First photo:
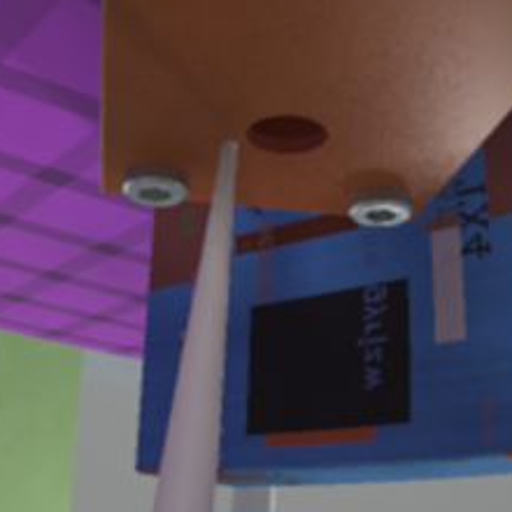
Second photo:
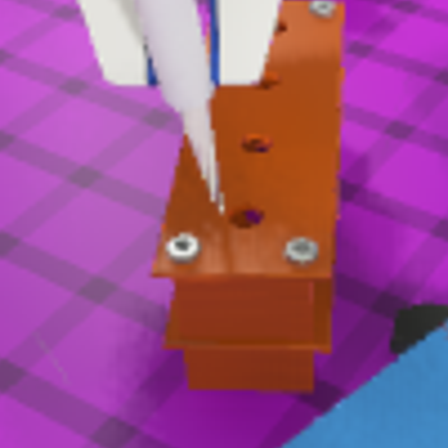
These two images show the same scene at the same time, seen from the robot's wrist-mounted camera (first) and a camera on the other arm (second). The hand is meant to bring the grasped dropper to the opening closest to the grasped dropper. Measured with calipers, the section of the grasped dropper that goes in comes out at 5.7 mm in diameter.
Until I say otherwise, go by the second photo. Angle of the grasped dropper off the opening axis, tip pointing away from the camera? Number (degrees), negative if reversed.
15
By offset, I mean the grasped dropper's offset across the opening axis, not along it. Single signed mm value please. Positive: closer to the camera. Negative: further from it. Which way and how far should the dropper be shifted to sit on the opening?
1
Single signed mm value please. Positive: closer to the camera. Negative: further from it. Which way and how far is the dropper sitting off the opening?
-1
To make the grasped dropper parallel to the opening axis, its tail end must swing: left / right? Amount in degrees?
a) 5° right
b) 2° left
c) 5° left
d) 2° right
a
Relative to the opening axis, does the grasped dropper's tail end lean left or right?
left
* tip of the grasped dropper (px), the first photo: (230, 142)
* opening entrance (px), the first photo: (287, 135)
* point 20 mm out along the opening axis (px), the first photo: (283, 367)
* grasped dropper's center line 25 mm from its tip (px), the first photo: (192, 441)
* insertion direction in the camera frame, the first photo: [0.05, -0.92, 0.39]
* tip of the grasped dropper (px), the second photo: (220, 210)
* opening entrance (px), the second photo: (245, 216)
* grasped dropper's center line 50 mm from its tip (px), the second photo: (173, 33)
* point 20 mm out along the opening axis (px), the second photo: (239, 134)
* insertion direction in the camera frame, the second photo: [-0.01, 0.75, 0.66]
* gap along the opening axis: 1 mm
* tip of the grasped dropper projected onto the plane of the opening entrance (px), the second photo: (220, 215)
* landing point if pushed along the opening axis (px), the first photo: (231, 128)
